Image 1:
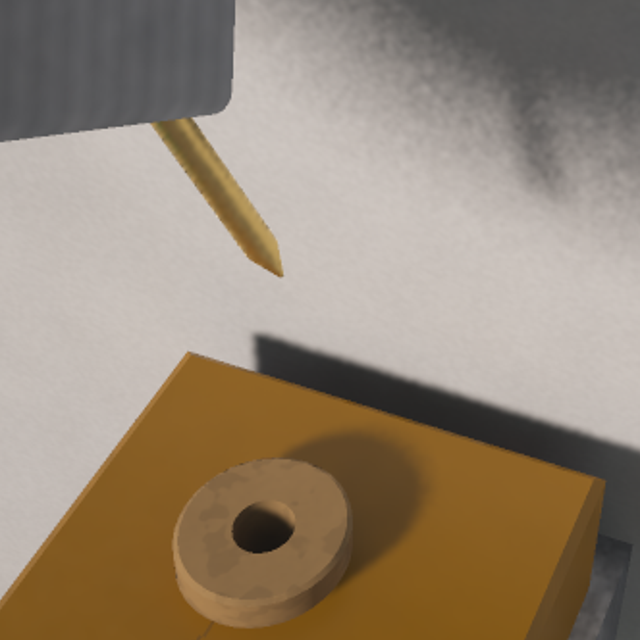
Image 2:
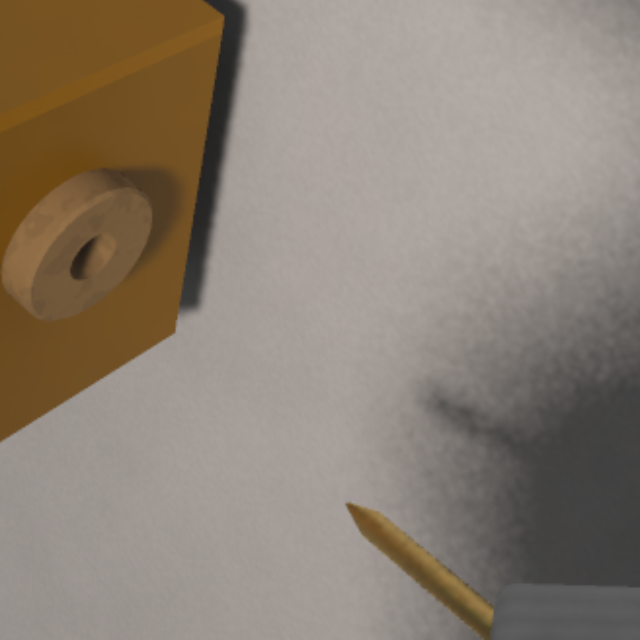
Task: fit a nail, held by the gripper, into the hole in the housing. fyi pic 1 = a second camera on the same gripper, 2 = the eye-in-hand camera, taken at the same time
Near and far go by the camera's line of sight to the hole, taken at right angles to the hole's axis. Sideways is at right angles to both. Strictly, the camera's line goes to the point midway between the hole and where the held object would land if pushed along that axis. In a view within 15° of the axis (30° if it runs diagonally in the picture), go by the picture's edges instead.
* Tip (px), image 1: (281, 276)
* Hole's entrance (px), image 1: (263, 526)
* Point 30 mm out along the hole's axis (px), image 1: (247, 295)
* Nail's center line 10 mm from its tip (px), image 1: (220, 190)
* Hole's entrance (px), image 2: (93, 256)
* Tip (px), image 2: (347, 503)
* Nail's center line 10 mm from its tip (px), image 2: (422, 567)
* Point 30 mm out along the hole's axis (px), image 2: (324, 460)
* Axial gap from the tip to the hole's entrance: 33.1 mm
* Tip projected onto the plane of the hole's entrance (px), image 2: (92, 277)
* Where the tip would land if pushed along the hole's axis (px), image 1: (294, 534)

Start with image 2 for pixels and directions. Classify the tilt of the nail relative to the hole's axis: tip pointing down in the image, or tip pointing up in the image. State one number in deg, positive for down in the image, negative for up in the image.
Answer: +1

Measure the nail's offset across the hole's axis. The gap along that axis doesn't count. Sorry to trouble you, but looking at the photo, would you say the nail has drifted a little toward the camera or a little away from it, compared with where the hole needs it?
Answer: away

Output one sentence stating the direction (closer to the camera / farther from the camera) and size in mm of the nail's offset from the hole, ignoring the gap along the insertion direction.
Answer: The nail is 2.3 mm farther from the camera.

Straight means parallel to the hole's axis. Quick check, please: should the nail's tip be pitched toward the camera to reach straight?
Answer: Yes

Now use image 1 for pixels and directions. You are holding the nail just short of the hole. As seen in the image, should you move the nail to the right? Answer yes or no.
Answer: No

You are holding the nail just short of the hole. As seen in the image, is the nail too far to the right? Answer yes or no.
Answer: Yes

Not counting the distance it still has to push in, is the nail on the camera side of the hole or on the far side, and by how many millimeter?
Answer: On the camera side, 1.3 mm.

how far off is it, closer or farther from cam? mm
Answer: closer, 1.3 mm
